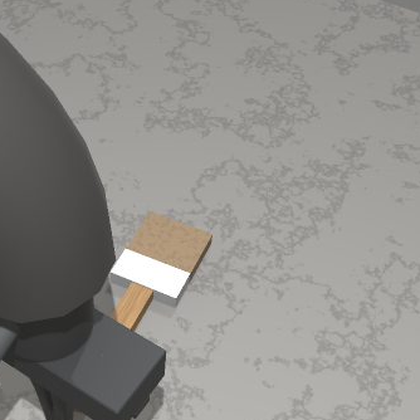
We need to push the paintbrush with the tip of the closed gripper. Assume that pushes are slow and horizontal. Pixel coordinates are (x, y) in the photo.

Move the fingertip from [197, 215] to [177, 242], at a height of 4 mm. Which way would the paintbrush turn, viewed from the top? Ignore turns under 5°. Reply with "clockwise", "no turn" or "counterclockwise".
no turn
